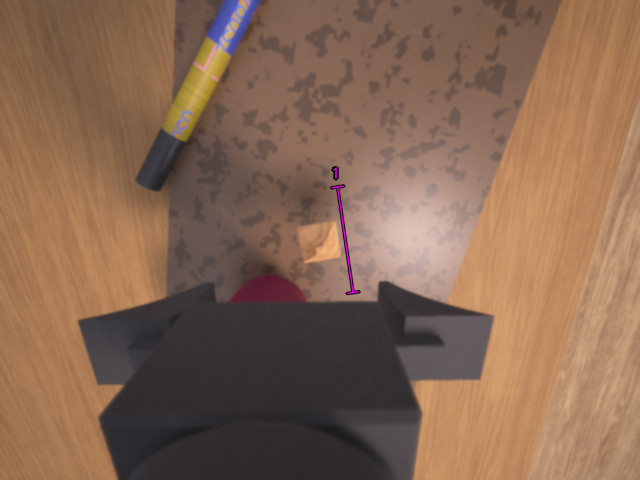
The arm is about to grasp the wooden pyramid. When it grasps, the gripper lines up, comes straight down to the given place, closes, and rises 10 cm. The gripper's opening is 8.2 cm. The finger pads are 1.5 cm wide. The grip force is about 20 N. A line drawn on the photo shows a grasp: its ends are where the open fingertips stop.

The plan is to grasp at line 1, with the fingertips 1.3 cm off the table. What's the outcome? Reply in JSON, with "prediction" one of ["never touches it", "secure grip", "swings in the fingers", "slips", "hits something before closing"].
{"prediction": "never touches it"}
